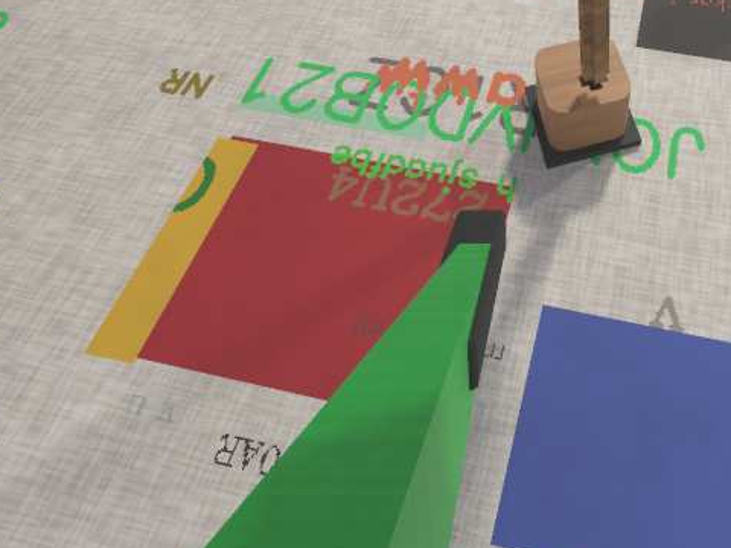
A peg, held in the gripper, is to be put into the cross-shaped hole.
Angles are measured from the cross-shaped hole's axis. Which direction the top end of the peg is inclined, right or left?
It is inclined to the left.
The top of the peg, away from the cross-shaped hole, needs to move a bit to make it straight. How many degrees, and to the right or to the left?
2° to the right
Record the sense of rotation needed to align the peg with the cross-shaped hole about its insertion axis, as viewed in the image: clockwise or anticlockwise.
clockwise
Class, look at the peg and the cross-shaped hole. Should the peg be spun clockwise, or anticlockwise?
clockwise
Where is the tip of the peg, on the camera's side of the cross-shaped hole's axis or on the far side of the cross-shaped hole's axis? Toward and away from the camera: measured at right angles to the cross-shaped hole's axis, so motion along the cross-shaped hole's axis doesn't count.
camera's side
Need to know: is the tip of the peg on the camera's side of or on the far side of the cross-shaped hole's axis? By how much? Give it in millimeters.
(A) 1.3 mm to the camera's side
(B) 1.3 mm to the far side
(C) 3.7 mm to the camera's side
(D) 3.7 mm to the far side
C
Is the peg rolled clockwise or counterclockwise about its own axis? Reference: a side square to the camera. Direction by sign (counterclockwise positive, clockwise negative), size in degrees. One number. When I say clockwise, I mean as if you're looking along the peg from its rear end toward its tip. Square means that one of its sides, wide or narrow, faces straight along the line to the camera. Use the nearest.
23
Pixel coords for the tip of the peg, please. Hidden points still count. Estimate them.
[595, 74]
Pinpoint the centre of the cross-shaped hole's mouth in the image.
[592, 78]
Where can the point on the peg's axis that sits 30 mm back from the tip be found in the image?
[594, 18]
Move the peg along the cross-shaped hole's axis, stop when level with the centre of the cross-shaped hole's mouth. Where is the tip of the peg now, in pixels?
[594, 87]
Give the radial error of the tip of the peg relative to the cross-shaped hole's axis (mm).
3.8 mm
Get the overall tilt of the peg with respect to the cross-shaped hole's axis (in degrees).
3°
